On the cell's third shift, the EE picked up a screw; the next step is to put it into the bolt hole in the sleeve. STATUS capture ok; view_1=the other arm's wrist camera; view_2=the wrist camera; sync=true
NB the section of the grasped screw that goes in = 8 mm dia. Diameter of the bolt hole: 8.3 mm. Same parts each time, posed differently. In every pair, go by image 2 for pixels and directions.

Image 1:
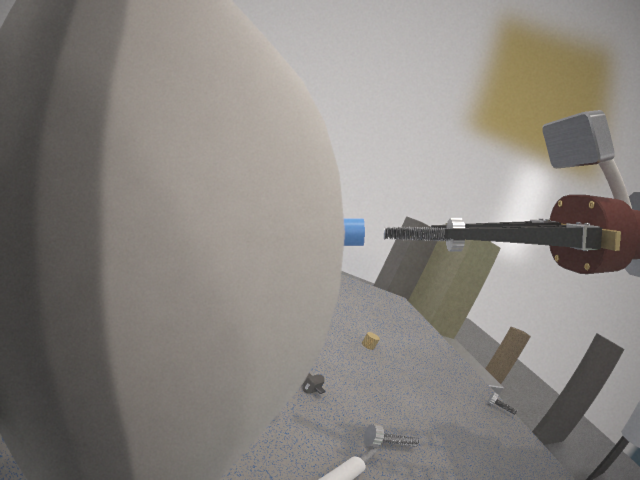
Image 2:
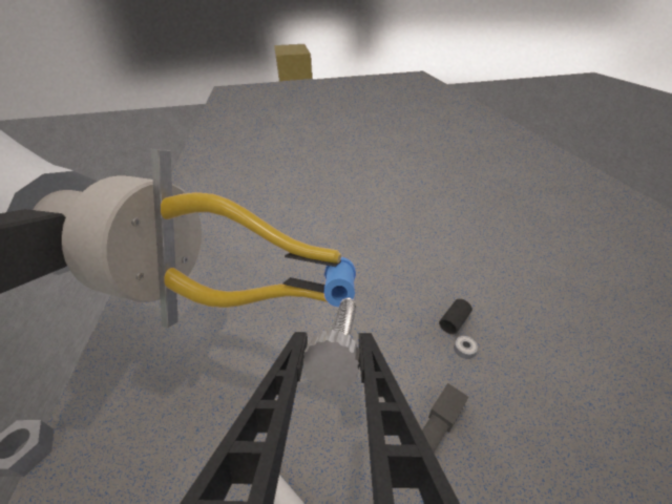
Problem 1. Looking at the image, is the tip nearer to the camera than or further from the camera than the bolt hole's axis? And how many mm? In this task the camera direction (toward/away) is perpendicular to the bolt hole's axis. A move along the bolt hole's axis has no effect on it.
1 mm further
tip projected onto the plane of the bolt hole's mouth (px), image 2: (348, 295)
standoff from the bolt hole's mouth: 12 mm

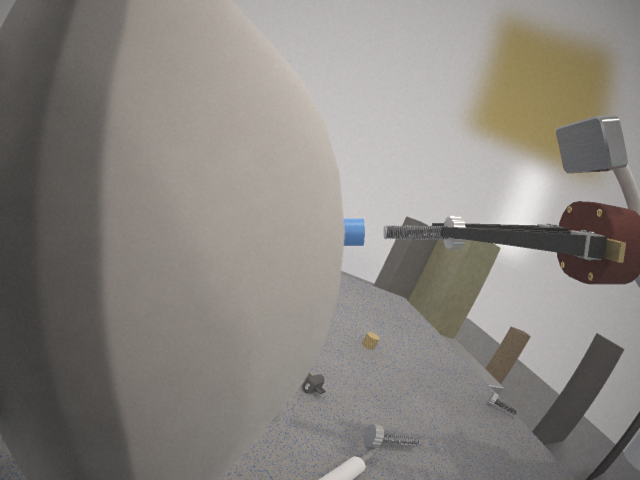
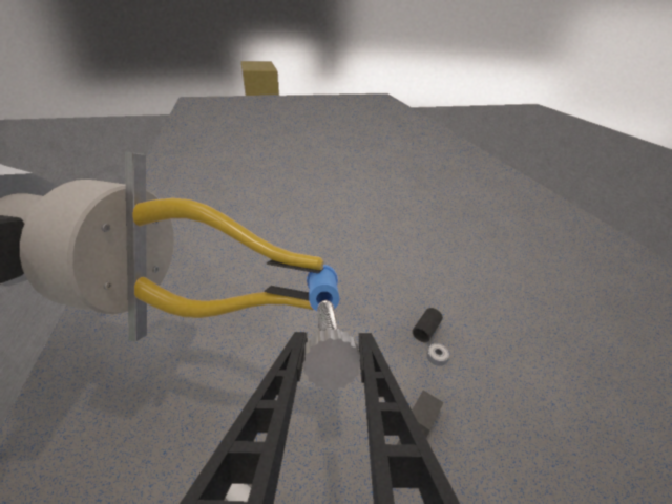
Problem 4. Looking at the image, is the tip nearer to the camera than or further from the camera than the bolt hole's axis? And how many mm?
0 mm
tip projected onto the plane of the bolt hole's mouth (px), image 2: (324, 299)
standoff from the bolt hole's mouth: 12 mm
